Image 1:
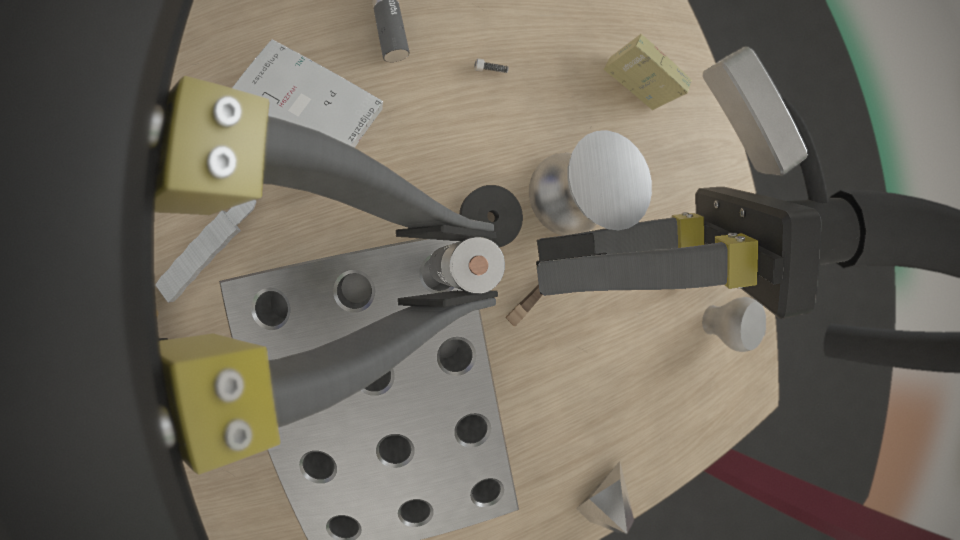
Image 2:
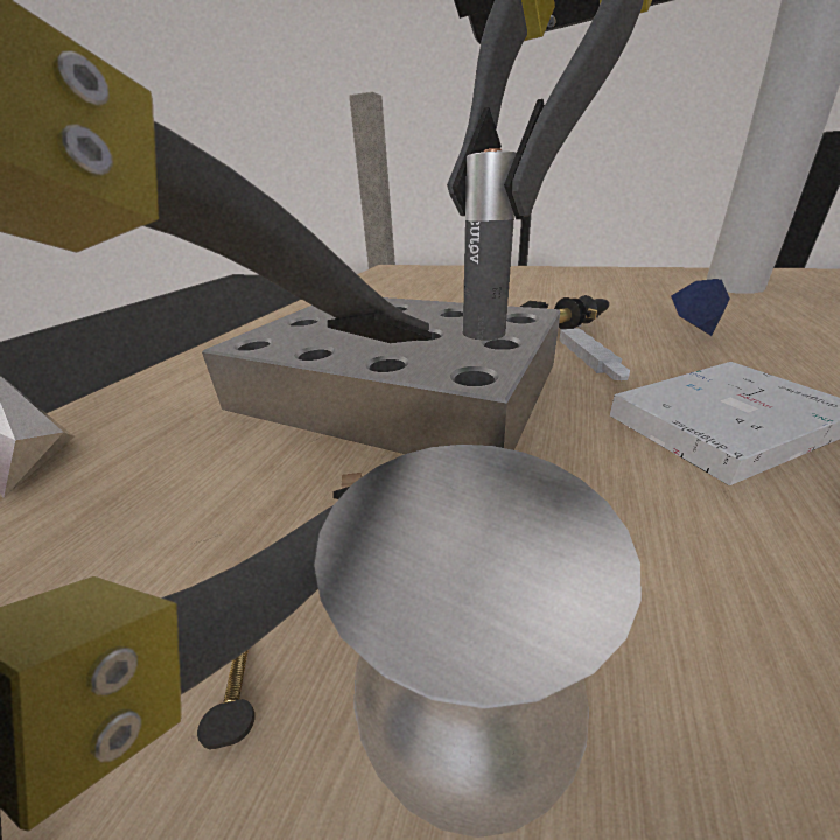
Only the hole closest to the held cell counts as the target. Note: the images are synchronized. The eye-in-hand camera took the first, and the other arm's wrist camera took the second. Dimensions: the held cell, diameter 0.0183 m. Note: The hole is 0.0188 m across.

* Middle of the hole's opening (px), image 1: (439, 273)
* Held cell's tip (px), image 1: (447, 265)
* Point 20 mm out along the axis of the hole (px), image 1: (447, 274)
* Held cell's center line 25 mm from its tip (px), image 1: (456, 265)
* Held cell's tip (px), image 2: (484, 334)
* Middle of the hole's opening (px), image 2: (474, 375)
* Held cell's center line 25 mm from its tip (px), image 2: (487, 273)
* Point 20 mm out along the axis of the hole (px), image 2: (475, 334)
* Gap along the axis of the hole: 21 mm
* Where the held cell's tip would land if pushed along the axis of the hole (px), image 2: (482, 377)
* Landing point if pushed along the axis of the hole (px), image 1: (439, 265)
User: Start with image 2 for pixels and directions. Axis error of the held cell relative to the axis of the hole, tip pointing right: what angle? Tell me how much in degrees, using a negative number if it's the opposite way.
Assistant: -1
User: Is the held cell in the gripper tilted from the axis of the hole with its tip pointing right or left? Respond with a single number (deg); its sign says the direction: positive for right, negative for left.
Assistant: -1
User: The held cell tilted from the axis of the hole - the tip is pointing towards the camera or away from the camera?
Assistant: Towards
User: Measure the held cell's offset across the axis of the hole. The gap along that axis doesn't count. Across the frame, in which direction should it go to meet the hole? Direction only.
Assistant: left
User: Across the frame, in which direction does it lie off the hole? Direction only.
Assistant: right
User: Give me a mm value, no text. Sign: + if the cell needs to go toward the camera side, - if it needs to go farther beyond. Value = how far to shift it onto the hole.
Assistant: -2
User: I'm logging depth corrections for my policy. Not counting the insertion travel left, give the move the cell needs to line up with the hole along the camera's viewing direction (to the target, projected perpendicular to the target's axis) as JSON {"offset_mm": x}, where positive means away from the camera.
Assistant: {"offset_mm": 2}
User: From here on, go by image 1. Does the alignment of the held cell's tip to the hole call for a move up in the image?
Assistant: No
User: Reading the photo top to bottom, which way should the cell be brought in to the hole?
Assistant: Toward the bottom
